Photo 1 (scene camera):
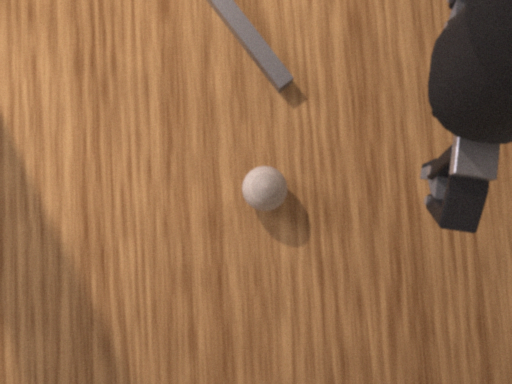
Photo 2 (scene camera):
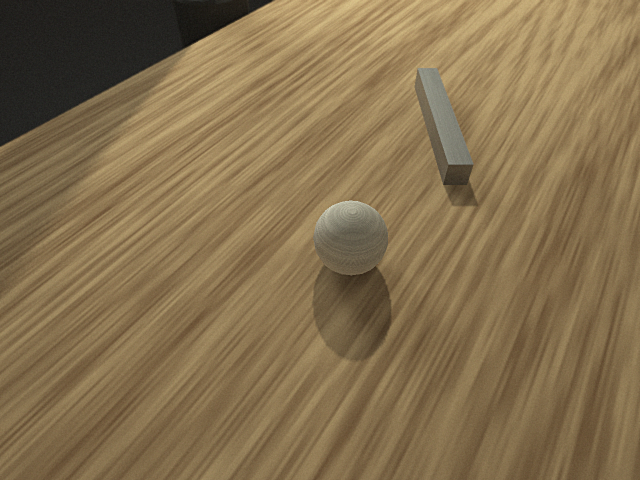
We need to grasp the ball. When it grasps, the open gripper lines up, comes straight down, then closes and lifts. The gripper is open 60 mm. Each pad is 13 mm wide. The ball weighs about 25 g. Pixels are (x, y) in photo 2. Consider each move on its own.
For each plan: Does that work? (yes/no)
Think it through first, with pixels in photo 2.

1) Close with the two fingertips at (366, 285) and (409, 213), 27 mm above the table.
Way in: clear.
The fingers overlap it by 7 mm from their tips.
They only catch its edge, so the first finger pushes it aside.
Answer: no

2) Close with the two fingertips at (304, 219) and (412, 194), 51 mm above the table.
Way in: clear.
Between the pads: nothing. They close 8 mm short of it.
Answer: no

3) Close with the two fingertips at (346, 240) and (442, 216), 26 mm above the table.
Way in: a finger hits the ball at (343, 215).
Answer: no

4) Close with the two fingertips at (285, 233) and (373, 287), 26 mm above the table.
Way in: clear.
The fingers overlap it by 8 mm from their tips.
They only catch its edge, so the first finger pushes it aside.
Answer: no

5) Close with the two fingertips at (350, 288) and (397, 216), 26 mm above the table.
Way in: clear.
The fingers overlap it by 13 mm from their tips.
They meet a corner or a slope.
That's too steep for friction to hold.
Answer: no
